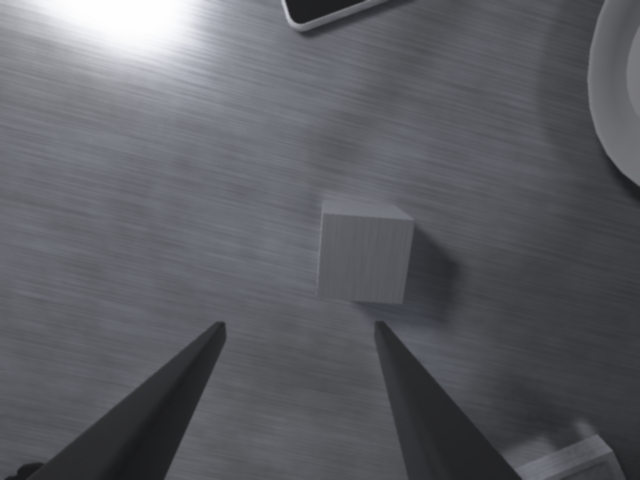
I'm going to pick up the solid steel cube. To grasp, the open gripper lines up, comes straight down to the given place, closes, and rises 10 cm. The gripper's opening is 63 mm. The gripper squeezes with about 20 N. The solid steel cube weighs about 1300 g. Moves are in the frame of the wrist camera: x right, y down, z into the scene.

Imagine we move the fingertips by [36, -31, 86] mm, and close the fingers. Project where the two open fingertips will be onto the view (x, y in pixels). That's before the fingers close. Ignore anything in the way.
[314, 250] and [405, 250]

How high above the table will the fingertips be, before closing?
33 mm

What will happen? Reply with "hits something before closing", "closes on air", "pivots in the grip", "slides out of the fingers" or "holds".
holds

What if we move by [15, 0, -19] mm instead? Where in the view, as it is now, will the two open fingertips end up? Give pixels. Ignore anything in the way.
[252, 344] and [424, 343]

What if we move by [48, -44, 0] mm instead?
[339, 226] and [488, 225]
